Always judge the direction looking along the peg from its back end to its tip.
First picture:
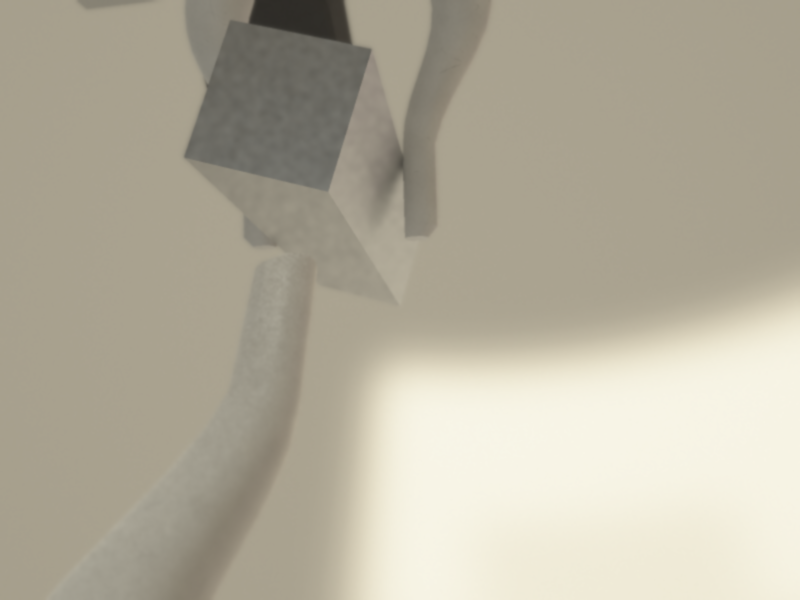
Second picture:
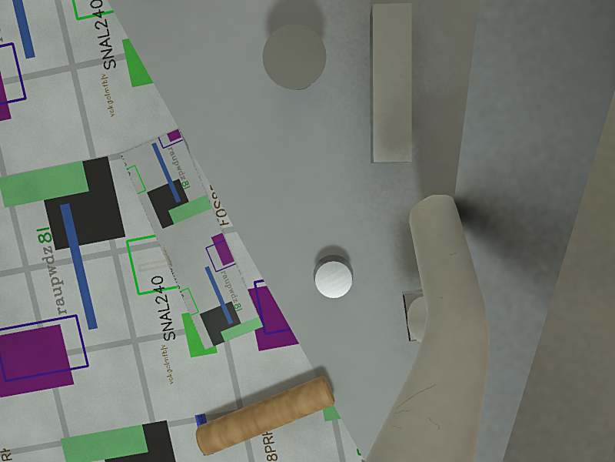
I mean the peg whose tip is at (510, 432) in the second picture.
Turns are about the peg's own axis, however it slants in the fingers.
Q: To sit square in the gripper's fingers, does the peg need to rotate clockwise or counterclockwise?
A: clockwise
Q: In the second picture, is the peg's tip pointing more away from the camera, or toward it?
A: away
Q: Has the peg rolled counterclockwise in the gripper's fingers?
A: yes
